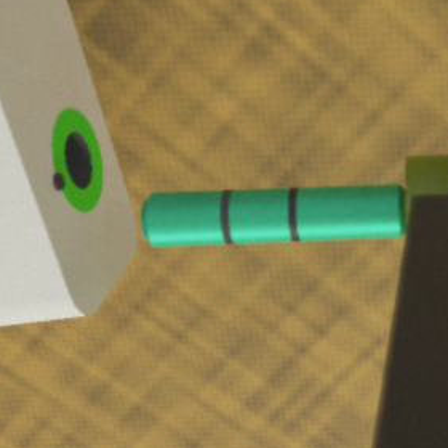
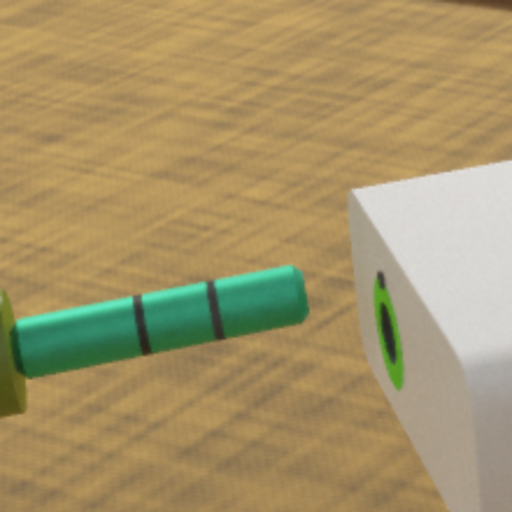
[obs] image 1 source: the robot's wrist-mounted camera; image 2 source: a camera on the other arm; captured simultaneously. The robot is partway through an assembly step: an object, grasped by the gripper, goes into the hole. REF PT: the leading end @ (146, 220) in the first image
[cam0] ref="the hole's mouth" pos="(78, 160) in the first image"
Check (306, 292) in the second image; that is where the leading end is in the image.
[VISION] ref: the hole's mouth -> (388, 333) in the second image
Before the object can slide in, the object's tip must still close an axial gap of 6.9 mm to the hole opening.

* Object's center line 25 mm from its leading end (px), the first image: (365, 211)
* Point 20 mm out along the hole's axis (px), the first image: (250, 139)
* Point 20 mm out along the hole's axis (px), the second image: (196, 373)
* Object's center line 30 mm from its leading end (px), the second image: (14, 351)
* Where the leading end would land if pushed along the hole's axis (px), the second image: (369, 279)
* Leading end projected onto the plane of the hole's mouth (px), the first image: (86, 227)
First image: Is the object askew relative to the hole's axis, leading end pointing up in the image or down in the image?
Up
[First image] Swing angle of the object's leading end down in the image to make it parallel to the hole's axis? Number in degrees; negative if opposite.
5
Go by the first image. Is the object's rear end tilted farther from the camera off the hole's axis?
Yes
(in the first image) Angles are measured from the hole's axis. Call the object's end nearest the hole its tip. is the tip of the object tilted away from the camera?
no
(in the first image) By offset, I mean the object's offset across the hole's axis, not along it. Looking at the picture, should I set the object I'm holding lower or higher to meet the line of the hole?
higher
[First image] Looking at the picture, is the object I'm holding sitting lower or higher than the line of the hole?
lower
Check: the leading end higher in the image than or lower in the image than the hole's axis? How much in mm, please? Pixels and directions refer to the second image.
Higher, 6 mm
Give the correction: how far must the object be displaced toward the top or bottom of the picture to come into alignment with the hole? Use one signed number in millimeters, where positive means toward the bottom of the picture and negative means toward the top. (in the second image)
+6 mm
